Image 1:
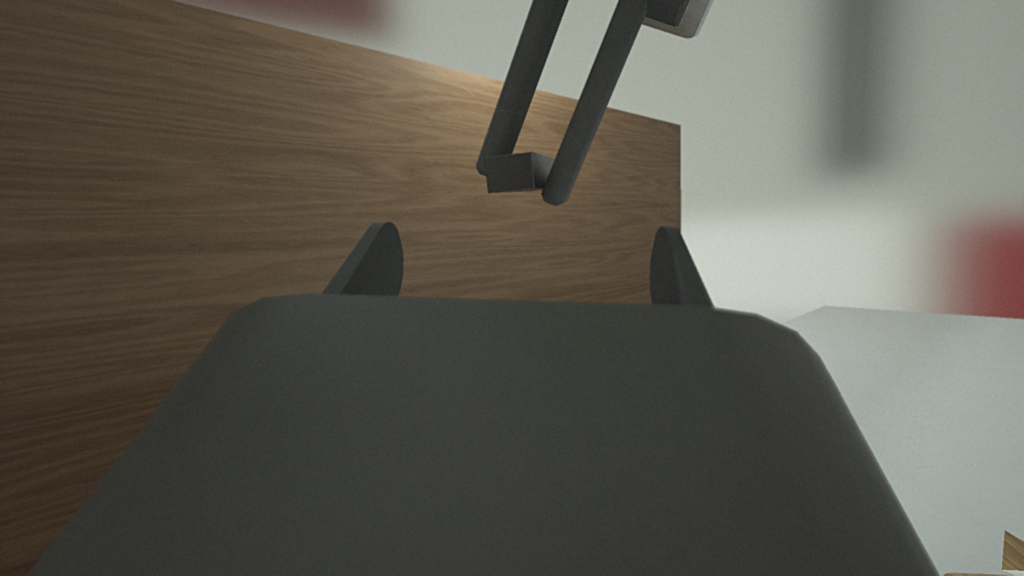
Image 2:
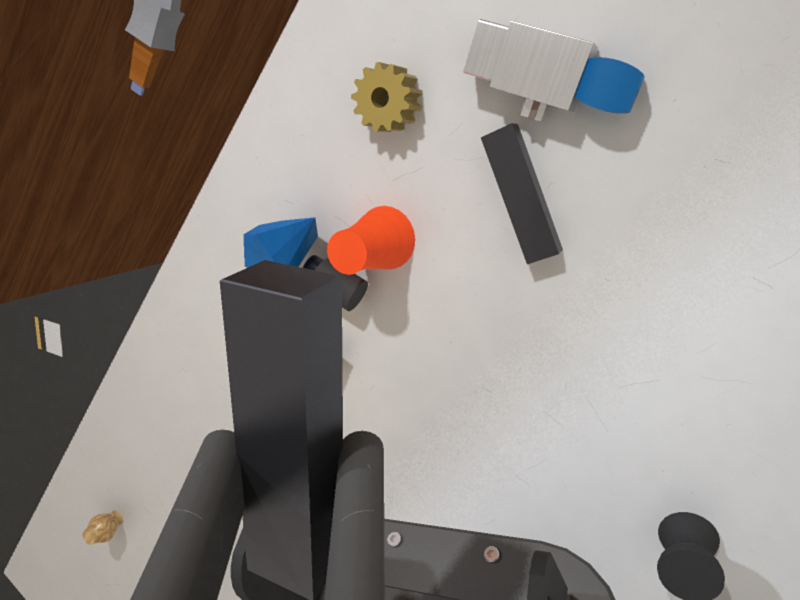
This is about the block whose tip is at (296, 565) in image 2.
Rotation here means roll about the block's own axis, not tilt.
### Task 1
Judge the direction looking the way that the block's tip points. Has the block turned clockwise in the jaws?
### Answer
Yes
